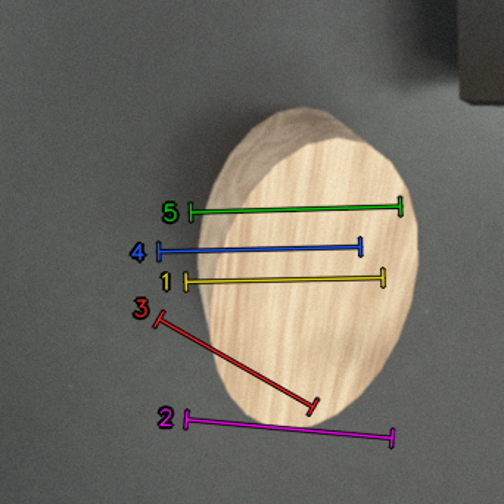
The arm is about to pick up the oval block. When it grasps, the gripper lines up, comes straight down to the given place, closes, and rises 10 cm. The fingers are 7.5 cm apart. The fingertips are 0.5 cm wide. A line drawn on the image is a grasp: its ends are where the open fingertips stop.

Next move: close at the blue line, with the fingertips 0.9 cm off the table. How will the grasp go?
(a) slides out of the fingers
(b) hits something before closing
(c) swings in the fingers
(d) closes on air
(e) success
b
